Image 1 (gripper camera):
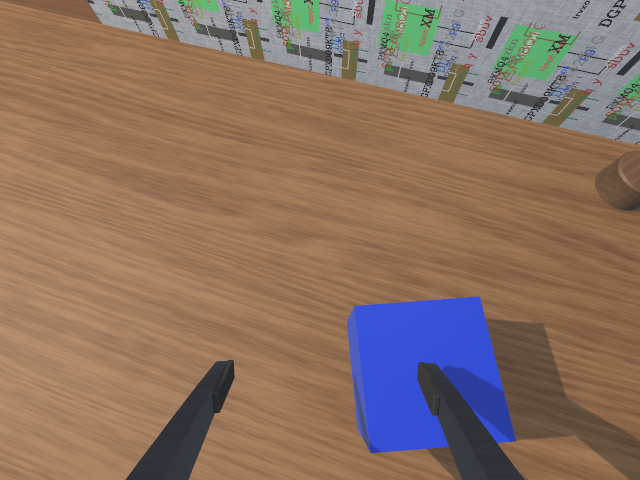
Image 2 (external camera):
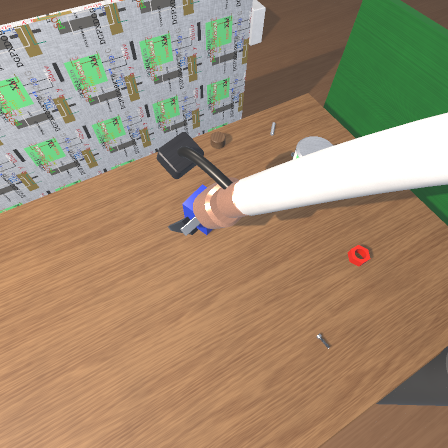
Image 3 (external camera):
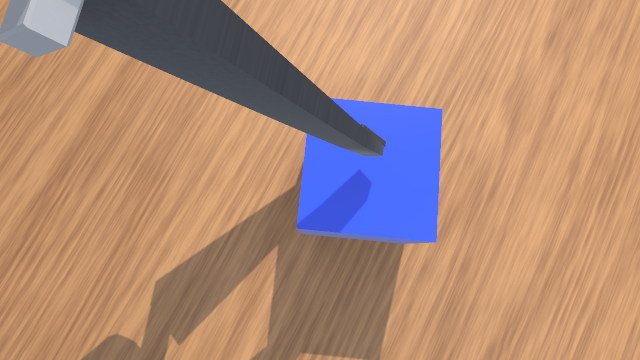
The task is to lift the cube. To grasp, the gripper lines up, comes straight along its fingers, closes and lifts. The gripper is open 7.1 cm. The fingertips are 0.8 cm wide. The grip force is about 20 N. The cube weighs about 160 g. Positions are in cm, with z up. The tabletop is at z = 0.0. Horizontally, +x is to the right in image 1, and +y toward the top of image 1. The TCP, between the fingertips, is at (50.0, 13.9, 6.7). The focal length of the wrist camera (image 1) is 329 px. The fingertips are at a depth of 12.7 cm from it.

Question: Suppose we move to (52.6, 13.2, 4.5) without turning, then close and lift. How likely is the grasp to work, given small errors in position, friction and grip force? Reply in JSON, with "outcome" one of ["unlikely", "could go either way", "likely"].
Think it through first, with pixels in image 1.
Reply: Open fingertips: (304, 386) and (465, 388)
Their height above the table: 4.5 cm
Way in: a finger hits the cube at (485, 424).
Answer: {"outcome": "unlikely"}

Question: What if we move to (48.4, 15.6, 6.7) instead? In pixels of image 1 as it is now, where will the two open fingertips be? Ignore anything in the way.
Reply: (199, 324) and (373, 325)

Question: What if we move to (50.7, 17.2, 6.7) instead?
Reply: (256, 286) and (424, 287)

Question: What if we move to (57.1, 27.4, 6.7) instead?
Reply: (390, 97) and (524, 96)

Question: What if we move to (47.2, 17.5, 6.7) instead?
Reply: (177, 279) and (342, 280)
